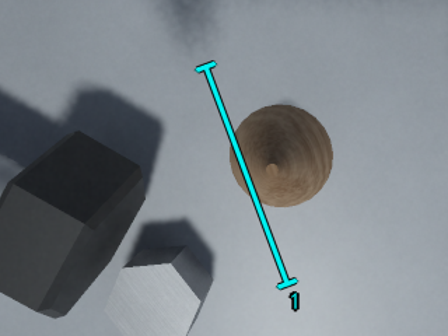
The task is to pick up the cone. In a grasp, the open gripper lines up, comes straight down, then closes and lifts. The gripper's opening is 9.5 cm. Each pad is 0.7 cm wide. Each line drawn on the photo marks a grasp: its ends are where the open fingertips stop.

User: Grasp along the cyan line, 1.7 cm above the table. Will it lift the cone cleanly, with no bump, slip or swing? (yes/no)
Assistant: no
